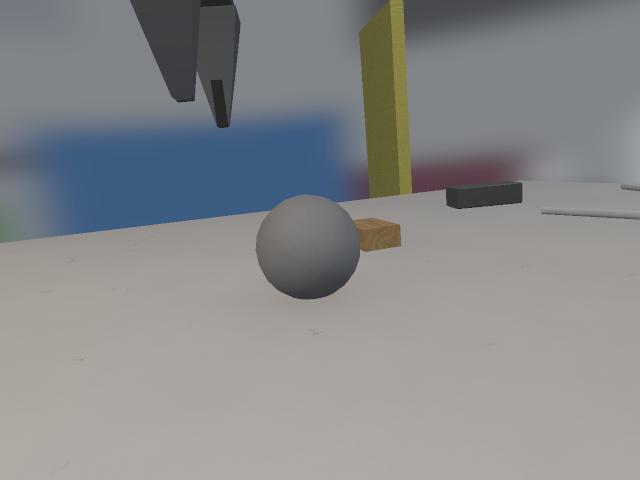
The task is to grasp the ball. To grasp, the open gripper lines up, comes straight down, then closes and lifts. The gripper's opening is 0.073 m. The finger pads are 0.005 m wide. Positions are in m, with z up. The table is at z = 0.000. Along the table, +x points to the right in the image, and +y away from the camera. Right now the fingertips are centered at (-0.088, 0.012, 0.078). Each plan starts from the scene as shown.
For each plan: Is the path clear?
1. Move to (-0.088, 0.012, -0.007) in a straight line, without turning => No.
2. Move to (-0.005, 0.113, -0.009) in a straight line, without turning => No.
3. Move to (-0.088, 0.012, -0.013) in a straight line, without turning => No.
